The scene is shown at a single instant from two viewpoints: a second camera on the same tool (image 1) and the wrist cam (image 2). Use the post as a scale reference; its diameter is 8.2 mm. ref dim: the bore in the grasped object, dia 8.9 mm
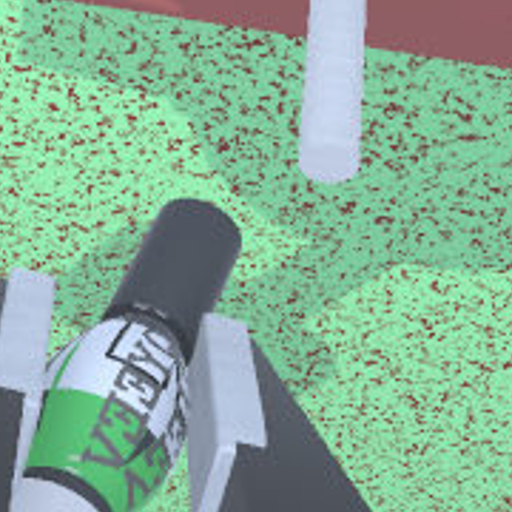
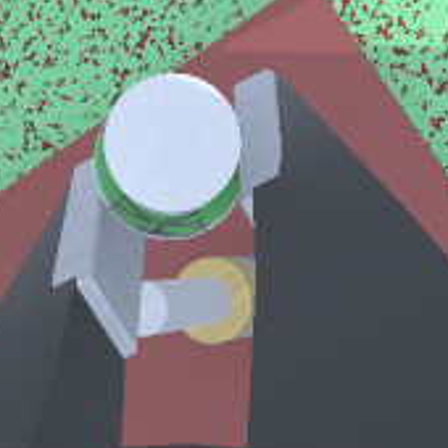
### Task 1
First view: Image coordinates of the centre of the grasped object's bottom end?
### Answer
[199, 231]
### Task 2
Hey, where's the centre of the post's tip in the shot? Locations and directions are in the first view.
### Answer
[328, 164]
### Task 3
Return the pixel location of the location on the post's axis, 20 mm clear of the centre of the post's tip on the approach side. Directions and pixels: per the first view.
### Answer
[321, 288]
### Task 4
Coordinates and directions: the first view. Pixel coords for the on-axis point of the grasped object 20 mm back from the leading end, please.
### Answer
[149, 331]
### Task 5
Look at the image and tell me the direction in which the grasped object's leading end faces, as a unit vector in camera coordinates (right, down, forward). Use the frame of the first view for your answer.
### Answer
[0.35, -0.55, 0.75]
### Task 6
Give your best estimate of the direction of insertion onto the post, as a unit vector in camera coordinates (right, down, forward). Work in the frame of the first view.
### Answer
[0.13, -0.73, 0.67]
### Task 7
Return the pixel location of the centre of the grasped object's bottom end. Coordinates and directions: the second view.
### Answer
[170, 174]
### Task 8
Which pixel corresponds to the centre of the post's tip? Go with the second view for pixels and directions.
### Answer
[142, 308]
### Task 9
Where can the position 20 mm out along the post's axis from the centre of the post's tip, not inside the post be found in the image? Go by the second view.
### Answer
[98, 314]
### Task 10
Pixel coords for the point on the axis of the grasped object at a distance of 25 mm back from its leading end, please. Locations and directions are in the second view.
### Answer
[170, 165]
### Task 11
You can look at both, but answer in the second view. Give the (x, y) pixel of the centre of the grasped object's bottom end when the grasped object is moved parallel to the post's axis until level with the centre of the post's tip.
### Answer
[178, 176]
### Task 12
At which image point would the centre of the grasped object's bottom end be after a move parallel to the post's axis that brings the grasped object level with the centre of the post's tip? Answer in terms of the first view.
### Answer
[202, 206]
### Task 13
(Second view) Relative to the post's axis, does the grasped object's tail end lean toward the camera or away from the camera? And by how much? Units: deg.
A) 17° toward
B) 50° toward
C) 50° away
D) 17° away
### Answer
A
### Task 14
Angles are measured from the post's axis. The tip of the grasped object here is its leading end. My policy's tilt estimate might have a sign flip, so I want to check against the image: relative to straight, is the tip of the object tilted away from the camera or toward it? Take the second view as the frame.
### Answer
The tip is tilted away from the camera.
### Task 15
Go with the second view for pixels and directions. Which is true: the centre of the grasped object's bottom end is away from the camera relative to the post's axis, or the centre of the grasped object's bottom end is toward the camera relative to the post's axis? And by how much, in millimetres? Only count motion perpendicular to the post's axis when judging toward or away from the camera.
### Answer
5.0 mm toward
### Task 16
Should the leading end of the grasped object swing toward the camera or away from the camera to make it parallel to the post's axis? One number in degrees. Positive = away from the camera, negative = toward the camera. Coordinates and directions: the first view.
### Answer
-11
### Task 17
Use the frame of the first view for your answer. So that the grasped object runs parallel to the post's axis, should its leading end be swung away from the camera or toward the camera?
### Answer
Toward
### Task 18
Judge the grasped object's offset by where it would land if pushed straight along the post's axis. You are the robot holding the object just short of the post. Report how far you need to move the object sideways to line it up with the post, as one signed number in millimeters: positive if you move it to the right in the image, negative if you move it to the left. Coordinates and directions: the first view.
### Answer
+16.8 mm
